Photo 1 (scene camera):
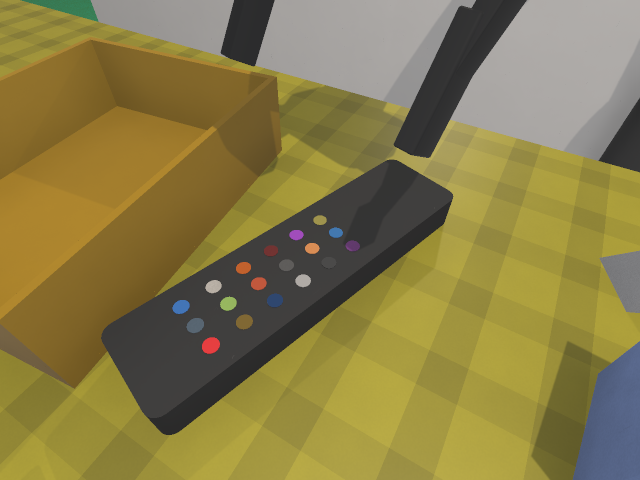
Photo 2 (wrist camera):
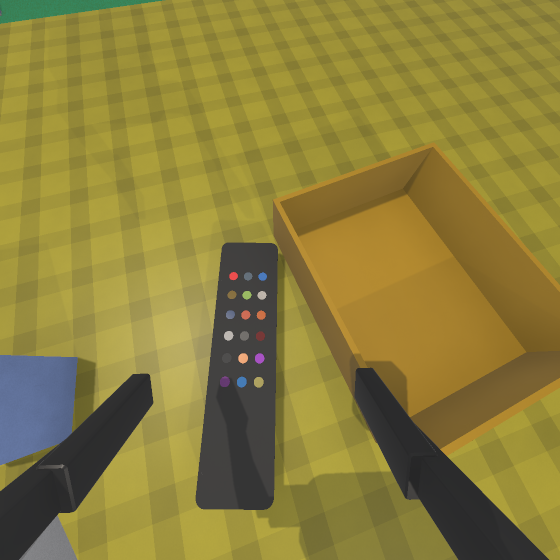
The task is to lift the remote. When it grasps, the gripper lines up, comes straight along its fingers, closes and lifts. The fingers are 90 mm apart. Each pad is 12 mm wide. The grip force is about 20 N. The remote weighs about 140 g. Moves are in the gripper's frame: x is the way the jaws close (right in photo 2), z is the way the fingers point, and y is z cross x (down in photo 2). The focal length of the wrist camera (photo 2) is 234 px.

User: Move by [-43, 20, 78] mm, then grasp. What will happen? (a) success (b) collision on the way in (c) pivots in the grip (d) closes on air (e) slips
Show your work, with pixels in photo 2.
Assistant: Open fingertips: [150, 349] and [265, 347]
Their height above the table: 9 mm
Way in: a finger hits the remote at [266, 366].
Answer: b

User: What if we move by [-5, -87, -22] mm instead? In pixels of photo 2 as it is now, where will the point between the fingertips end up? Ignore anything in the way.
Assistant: [221, 157]

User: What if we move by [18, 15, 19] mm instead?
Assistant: [291, 388]

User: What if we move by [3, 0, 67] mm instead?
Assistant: [265, 327]

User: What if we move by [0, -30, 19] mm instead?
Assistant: [255, 308]

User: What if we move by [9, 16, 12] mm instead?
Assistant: [276, 399]

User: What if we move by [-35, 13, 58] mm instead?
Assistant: [210, 352]

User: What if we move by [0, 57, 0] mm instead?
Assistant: [258, 491]

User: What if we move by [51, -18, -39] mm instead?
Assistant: [426, 409]
